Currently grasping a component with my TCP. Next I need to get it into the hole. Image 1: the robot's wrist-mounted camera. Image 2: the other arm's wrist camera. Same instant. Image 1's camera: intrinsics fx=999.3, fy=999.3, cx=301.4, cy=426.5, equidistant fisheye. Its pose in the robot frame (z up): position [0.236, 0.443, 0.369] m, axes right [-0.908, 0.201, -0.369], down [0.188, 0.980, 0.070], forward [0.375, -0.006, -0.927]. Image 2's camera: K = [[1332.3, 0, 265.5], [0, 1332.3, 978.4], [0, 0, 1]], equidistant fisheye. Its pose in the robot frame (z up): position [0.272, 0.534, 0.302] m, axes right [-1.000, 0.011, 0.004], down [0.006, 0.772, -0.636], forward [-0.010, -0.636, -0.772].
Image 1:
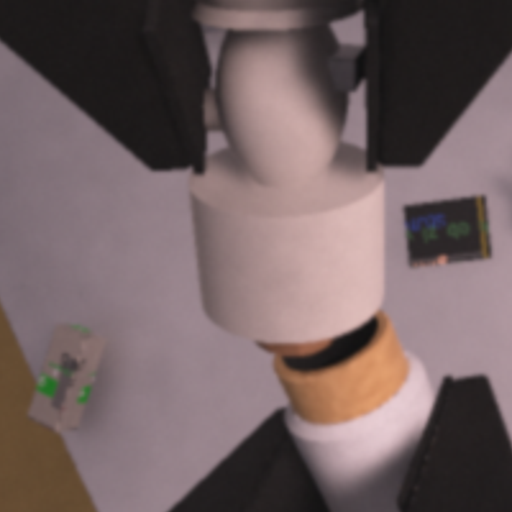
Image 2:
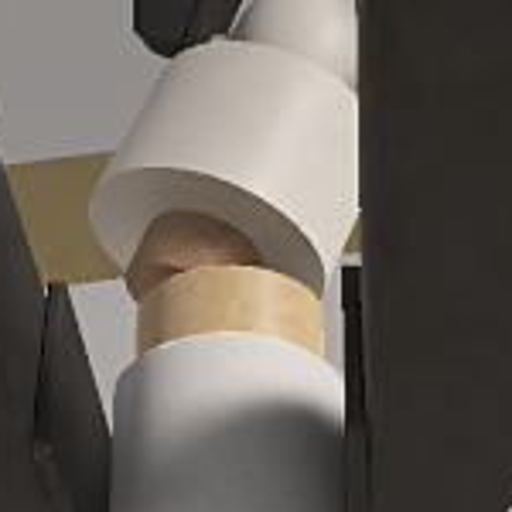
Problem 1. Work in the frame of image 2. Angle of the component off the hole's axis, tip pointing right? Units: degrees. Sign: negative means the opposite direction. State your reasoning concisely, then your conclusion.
Tip at (180, 299)
30 mm back along its center line: (305, 52)
If it were straight, that would be at (187, 38)
The difference has a component of 117.9 px right
At about 11.3 px/mm, that's 117.9 / 11.3 = 10.4 mm
Its tail end leans asin(10.4 / 30) = 20° that way, so its tip points left
=> -20
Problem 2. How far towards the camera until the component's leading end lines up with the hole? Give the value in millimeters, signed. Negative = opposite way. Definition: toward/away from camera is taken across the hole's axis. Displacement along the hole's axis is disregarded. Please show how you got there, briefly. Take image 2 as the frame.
Image 2: tip at (180, 299), hole at (229, 313)
Image 1: tip at (294, 332), hole at (329, 339)
Let g be the gap along the axis, d the offset away from image 2's camera, and s the offset to the right in image 2
s ≈ -3.9 mm
In image 2 it looks 1.2 mm out along the axis: 0.84 g - 0.54 d - 0.01 s = 1.2
In image 1 it looks 2.4 mm out along the axis: 0.88 g + 0.45 d - 0.16 s = 2.4
Solving: g = 1.7 mm, d = 0.6 mm
=> 0.6
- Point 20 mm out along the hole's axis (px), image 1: (260, 188)
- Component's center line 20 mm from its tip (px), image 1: (286, 174)
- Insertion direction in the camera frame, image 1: [0.38, 0.76, 0.53]
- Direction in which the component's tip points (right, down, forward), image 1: [0.04, 0.78, 0.63]
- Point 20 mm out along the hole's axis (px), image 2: (230, 126)
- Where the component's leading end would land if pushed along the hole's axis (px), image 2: (180, 317)
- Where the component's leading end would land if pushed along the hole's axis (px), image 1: (299, 345)
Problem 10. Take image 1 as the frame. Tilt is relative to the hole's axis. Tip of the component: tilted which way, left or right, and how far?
19° to the left
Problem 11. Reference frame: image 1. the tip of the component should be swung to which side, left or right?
right
